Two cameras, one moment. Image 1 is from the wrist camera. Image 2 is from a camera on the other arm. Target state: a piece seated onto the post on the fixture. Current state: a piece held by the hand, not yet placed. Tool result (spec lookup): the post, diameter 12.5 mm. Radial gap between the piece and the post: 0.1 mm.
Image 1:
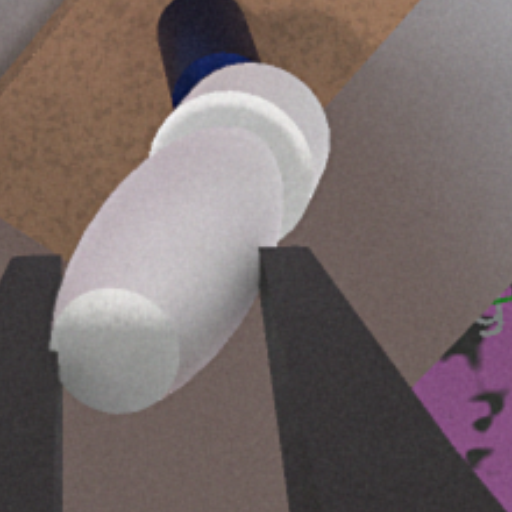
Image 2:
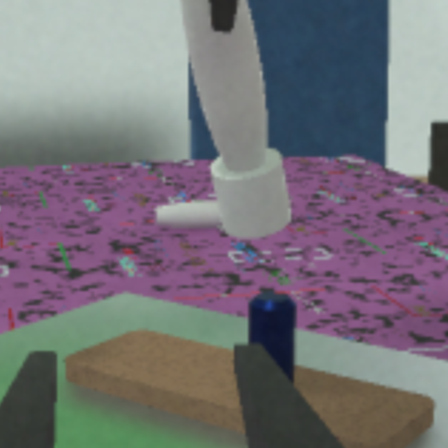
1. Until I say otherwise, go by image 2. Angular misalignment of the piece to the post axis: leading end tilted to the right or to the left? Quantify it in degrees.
10 degrees right

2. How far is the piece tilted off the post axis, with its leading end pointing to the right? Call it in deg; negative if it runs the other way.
10

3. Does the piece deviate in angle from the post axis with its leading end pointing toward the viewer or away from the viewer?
away

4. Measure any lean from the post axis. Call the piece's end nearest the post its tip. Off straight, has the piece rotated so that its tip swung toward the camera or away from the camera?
Away from the camera

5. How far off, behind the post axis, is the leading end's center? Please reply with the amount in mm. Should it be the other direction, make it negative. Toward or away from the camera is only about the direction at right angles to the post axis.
0.6

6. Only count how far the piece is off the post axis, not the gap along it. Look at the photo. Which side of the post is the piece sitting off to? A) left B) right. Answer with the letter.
A

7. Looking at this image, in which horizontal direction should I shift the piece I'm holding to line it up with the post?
To the right.
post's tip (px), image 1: (223, 104)
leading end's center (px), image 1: (252, 138)
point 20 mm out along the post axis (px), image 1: (243, 174)
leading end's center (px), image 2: (257, 221)
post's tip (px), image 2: (272, 296)
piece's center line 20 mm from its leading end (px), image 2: (243, 151)
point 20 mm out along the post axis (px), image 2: (274, 220)
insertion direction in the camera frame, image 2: [0.01, 0.96, 0.29]
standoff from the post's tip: 19.6 mm
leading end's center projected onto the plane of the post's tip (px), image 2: (256, 295)
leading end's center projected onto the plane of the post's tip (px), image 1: (232, 72)

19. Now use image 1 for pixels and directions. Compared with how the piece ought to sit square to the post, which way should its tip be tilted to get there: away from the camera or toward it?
Toward it

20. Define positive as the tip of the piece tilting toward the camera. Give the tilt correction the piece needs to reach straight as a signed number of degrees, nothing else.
16
